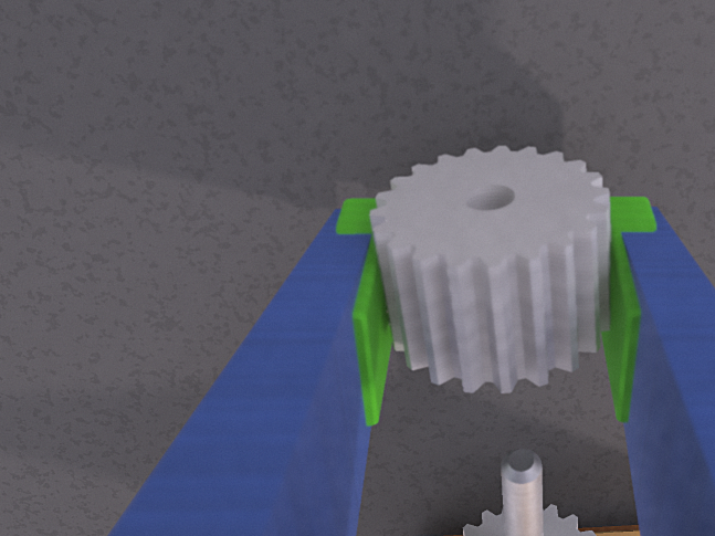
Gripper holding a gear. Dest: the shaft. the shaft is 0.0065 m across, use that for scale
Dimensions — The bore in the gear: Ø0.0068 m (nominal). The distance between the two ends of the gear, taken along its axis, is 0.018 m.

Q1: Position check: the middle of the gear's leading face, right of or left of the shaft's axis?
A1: left
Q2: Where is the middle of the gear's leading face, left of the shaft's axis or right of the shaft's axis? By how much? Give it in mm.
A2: 2.0 mm left
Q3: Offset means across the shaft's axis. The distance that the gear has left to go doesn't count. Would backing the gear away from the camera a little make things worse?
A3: Yes
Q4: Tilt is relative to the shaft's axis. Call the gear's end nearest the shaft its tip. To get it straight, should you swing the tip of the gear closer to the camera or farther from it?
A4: farther
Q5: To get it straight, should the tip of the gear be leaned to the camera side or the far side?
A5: Lean it 3° to the far side.
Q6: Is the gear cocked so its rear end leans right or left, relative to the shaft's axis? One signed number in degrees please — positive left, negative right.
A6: 2
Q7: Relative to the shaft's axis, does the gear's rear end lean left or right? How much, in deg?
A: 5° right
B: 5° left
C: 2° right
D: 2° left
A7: D
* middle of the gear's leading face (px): (500, 310)
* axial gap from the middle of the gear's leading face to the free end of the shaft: 29.6 mm
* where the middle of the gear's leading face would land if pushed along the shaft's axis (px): (508, 456)
